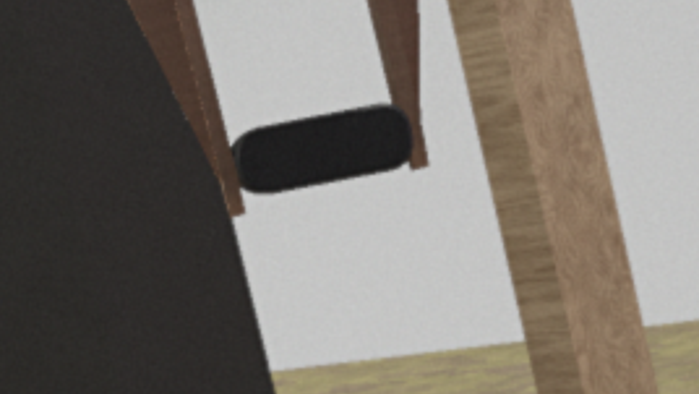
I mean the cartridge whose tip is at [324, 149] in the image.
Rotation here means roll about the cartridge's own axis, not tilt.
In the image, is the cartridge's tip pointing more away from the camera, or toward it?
Toward

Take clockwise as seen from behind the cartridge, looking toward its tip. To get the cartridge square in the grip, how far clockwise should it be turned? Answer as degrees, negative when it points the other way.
4
